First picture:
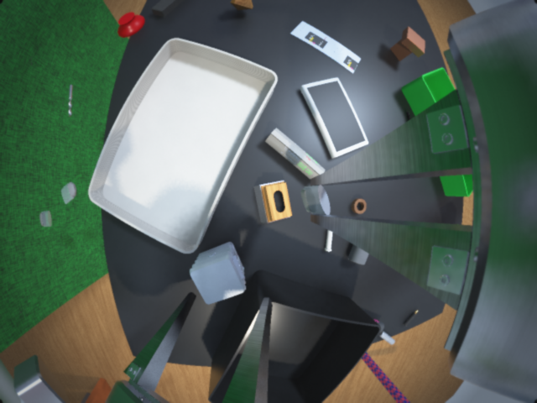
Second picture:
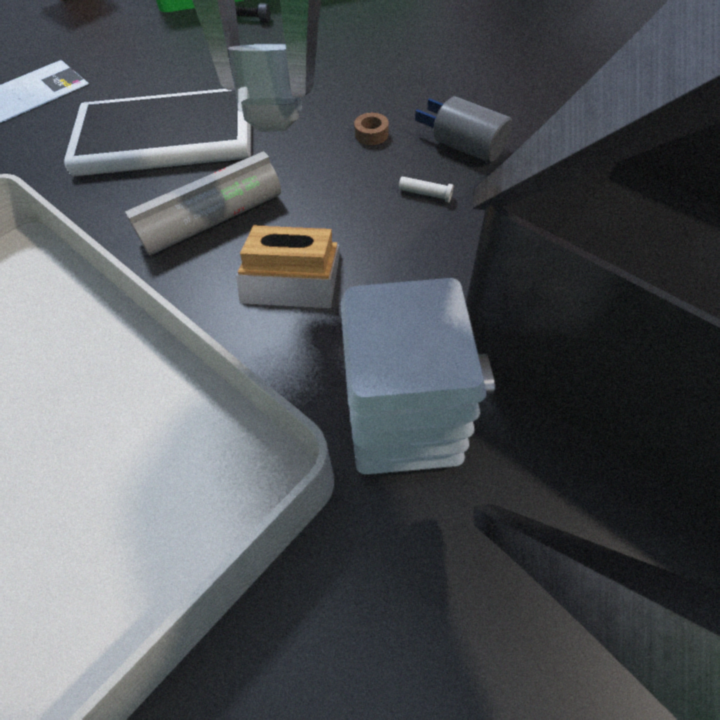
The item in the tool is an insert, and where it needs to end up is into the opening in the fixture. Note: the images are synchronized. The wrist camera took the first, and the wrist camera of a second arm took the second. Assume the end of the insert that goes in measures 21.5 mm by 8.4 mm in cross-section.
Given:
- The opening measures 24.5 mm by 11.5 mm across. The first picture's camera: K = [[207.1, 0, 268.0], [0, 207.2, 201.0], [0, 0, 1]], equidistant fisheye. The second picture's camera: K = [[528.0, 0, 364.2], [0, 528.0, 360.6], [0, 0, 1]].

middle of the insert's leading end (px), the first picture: (304, 200)
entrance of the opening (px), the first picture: (279, 201)
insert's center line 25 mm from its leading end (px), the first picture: (321, 200)
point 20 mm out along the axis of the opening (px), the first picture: (287, 201)
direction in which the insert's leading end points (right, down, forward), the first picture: [-0.37, 0.00, 0.93]
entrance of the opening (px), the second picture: (287, 240)
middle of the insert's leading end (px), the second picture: (272, 129)
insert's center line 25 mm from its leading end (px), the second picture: (264, 58)
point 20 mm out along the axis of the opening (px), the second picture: (282, 199)
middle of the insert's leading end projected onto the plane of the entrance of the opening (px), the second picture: (286, 237)
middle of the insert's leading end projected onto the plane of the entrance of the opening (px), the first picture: (281, 200)

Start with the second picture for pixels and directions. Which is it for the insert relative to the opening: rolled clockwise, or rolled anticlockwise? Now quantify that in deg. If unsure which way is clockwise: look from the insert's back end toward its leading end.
anticlockwise, 8.8 degrees

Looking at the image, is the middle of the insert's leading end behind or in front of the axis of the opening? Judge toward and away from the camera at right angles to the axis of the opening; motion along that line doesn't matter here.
behind

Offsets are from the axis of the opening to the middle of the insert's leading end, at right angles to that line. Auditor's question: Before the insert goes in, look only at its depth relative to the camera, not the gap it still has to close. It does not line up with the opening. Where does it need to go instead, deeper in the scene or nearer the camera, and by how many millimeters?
Nearer the camera, 2.5 mm

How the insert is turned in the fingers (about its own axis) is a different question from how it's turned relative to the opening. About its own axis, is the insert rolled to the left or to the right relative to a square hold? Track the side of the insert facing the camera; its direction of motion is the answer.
right

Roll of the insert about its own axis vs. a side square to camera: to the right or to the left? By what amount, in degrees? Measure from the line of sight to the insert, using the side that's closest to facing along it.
left, 6.5 degrees

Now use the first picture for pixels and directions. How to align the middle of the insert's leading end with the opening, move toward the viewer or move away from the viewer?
toward

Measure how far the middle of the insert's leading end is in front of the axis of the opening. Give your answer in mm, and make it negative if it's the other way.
-2.2
